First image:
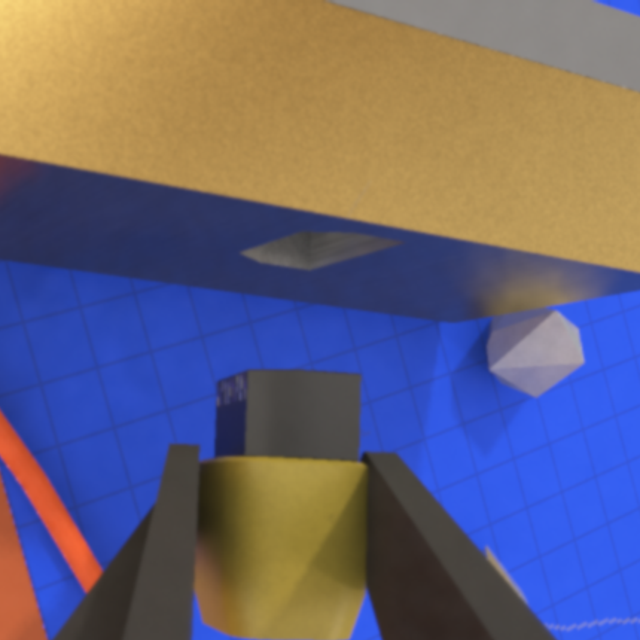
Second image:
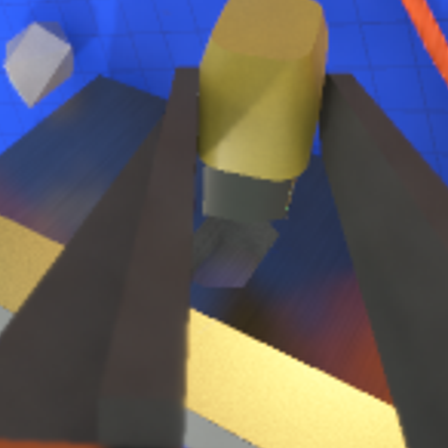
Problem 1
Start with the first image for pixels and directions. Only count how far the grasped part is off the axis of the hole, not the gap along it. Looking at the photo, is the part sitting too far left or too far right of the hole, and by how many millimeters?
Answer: Too far left, 4.0 mm
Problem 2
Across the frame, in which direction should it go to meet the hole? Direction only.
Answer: right
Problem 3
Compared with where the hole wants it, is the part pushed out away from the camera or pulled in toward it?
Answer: Pulled in
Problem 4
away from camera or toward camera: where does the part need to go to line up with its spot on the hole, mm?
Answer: away from camera, 3.2 mm
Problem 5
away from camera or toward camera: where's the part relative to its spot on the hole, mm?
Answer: toward camera, 3.2 mm
